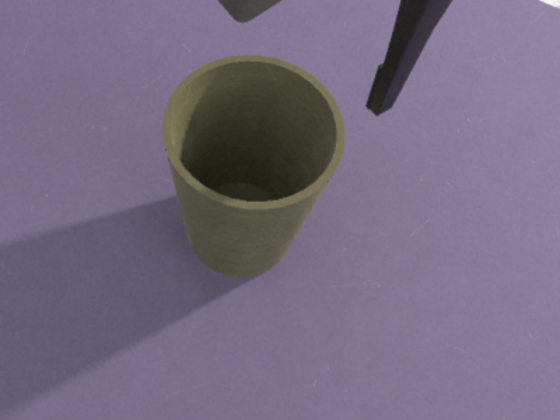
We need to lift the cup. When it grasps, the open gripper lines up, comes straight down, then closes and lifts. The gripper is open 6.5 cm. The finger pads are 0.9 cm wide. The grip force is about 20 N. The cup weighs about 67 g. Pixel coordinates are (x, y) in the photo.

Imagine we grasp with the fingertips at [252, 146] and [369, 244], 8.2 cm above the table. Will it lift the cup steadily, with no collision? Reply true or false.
true
